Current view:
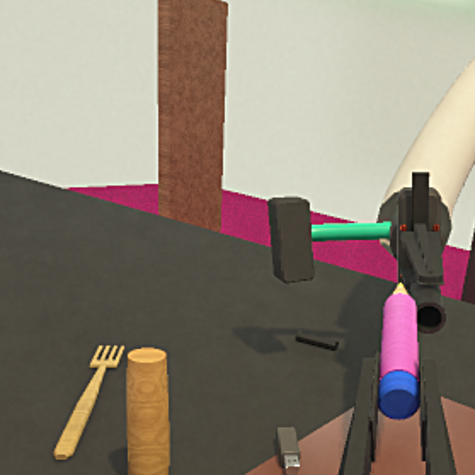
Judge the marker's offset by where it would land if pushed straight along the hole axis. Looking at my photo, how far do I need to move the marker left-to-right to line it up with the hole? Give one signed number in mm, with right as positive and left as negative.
+11.3 mm
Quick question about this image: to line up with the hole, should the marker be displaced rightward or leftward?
It should be displaced rightward.
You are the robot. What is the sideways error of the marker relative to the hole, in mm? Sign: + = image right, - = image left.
-11.3 mm
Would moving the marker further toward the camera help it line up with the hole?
No
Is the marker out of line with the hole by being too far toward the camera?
Yes
